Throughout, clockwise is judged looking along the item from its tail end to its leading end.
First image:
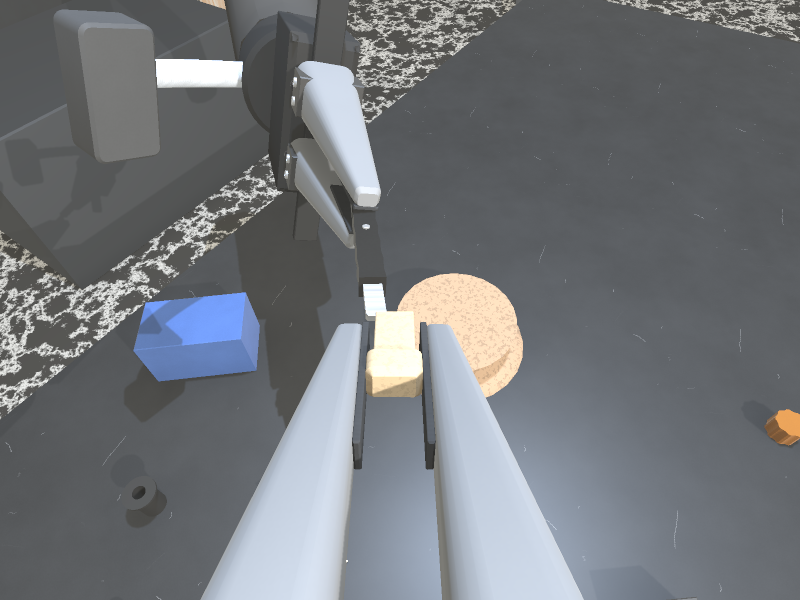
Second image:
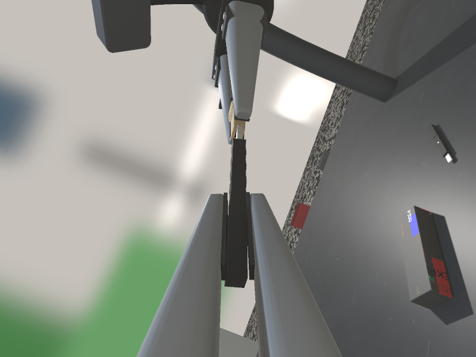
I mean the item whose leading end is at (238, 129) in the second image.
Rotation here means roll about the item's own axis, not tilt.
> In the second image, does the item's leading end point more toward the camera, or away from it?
away

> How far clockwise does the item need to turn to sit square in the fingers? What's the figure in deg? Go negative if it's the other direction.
-9
